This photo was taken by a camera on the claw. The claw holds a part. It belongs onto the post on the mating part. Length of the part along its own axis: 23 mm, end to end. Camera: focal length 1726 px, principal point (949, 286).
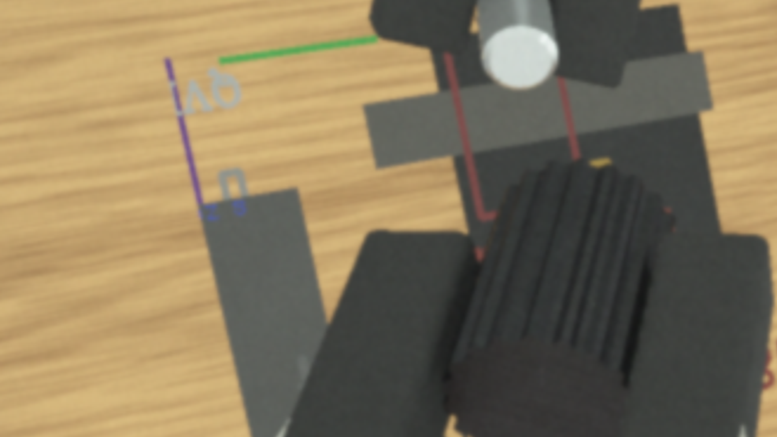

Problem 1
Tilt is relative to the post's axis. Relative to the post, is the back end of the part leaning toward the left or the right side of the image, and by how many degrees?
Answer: Toward the left side, 16 degrees

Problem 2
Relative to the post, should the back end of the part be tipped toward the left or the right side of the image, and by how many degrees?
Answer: Toward the right side, 16 degrees

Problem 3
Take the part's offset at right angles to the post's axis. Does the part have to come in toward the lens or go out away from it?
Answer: in

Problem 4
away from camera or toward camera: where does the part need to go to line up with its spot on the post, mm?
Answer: toward camera, 1 mm

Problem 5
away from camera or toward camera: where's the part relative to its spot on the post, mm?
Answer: away from camera, 1 mm

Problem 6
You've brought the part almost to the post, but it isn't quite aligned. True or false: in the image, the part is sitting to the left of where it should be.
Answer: False
